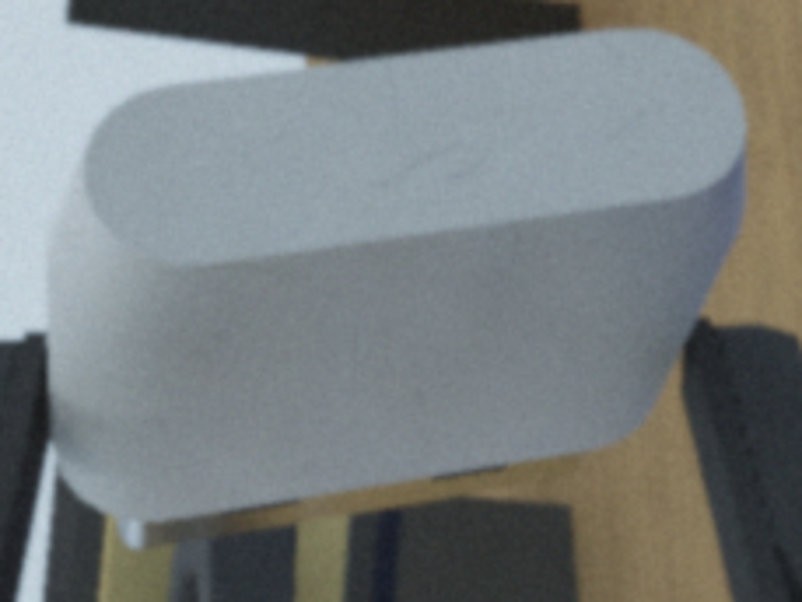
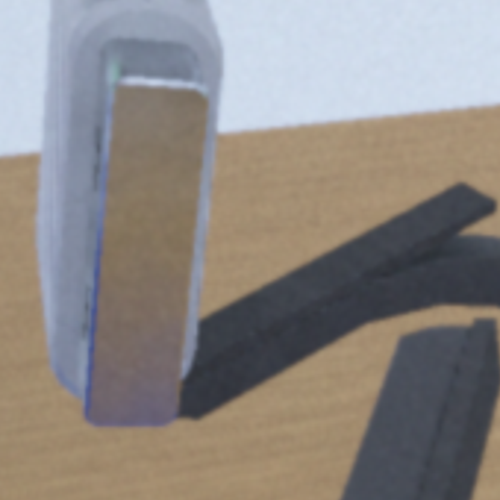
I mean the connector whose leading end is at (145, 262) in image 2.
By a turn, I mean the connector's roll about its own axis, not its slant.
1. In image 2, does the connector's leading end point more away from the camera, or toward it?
Toward

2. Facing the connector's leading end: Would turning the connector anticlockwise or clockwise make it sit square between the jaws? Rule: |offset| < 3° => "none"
Anticlockwise

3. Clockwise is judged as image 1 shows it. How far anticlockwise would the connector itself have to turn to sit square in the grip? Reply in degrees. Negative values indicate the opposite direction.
-12
